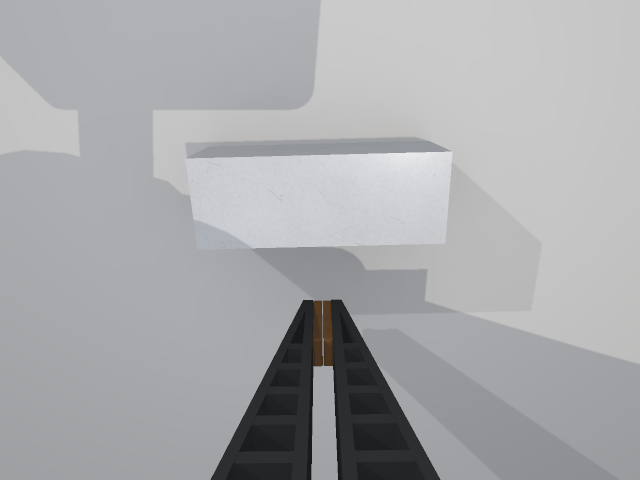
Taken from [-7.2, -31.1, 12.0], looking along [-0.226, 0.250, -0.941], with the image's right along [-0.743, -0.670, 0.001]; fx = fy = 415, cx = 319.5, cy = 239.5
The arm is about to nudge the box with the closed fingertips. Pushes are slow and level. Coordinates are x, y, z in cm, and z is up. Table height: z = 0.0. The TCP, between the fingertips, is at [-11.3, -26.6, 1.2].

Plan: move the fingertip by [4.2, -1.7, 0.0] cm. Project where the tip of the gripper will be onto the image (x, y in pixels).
[245, 174]

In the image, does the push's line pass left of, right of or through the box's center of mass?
Left of it

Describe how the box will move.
It slides, and turns clockwise by about 35° (seen from above).

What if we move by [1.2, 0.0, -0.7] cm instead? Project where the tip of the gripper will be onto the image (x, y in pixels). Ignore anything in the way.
[293, 277]
